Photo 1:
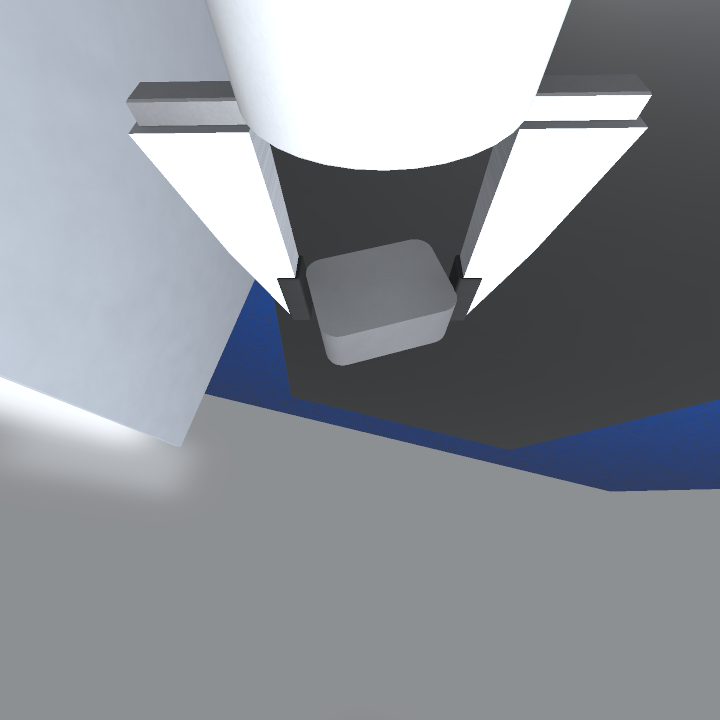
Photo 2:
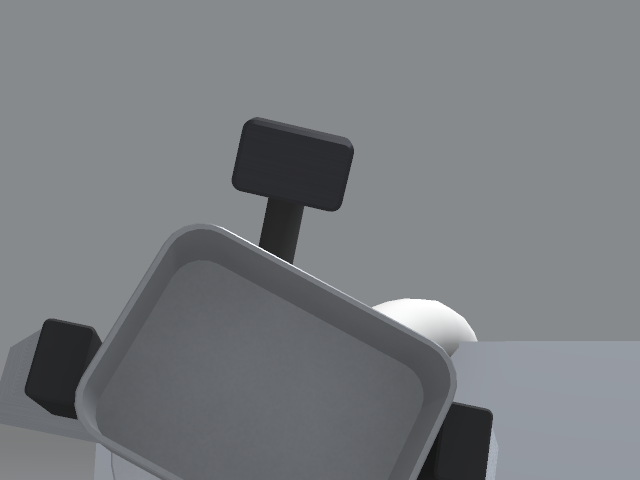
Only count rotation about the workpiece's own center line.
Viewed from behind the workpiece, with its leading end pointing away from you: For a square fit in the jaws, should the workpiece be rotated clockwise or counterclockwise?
clockwise
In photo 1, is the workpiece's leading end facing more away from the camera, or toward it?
away
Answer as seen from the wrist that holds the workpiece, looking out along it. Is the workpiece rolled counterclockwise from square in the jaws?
yes
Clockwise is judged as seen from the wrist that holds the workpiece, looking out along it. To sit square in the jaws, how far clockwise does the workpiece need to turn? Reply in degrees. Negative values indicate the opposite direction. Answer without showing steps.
+17
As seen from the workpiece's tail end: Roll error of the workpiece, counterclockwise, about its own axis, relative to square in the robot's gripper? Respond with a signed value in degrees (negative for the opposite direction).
+17
